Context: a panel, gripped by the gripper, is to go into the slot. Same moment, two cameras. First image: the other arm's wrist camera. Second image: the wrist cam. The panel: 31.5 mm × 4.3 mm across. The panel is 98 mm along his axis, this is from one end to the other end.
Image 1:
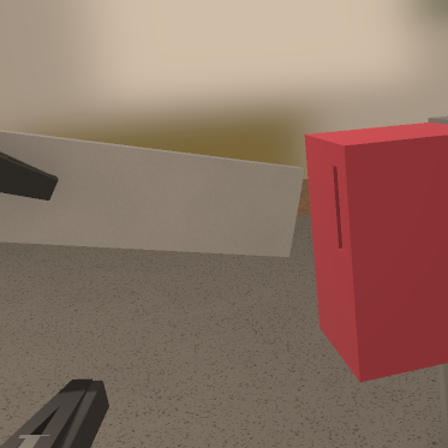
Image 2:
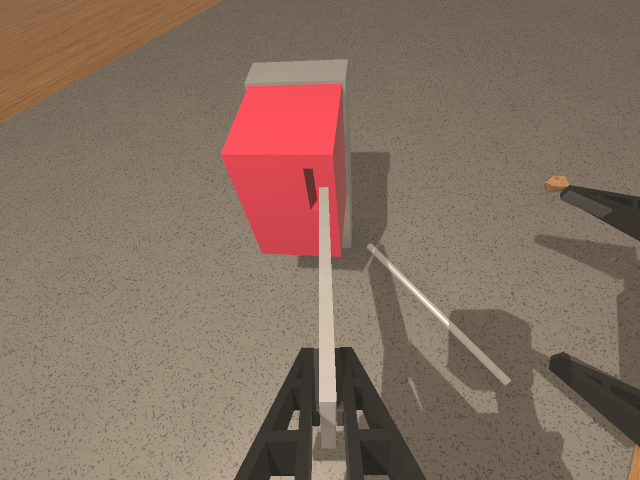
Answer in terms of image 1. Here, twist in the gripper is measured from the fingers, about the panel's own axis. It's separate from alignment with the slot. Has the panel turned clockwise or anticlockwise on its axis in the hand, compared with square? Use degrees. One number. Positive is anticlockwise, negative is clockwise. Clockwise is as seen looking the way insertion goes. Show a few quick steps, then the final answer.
Across its tip, its midline runs from (287, 255) to (303, 168)
Square in the fingers, that would run from (287, 255) to (303, 168)
So it's rolled about 0°
Final answer: 0

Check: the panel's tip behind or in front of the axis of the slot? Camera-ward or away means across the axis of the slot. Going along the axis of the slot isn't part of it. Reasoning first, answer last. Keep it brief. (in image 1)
Image 1: tip at (295, 212), slot at (337, 208)
Image 2: tip at (324, 214), slot at (311, 191)
Let g be the gap along the axis, d the offset away from image 1's camera, and s the offset downward in image 1
s ≈ -0.8 mm
In image 1 it looks 14.9 mm out along the axis: 0.96 g + 0.28 d = 14.9
In image 2 it looks 8.0 mm across the axis (right is positive): -0.9 d + 0.44 s = 8.0
Solving: g = 18.2 mm, d = -9.3 mm
Final answer: In front

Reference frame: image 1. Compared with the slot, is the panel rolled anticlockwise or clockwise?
Clockwise

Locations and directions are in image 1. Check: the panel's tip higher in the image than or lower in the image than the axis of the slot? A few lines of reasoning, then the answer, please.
Tip at (295, 212), slot at (337, 208)
Gap along the axis ≈ 18.2 mm
Pushed straight in, it lands at (344, 205)
Its miss has a component of 2.3 px toward the top of the picture
Scale that way ≈ 2.74 px/mm
Offset = 2.3 / 2.74 = 0.8 mm
Final answer: Higher

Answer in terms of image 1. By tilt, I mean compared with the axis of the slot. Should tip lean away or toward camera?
toward

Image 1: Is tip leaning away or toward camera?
away

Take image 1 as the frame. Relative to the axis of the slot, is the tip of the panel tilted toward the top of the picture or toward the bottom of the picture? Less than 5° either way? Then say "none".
Down

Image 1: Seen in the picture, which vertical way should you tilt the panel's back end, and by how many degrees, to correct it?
Down, 12°
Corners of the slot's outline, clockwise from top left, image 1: (332, 165), (336, 167), (342, 251), (338, 248)
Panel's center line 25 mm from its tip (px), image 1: (225, 206)
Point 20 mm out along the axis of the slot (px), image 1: (285, 215)
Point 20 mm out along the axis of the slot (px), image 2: (306, 220)
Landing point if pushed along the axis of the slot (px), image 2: (327, 187)

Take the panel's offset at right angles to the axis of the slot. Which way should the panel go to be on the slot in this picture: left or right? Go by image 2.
left

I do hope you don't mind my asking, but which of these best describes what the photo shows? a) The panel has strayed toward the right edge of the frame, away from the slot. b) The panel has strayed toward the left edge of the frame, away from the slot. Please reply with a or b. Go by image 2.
a

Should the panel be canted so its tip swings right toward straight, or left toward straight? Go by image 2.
Right
